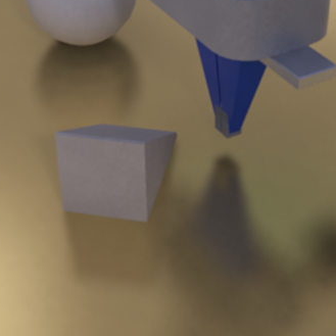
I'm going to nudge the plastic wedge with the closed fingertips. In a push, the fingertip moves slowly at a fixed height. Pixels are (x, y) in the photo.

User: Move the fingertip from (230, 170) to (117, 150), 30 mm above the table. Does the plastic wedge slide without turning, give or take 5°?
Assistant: No.
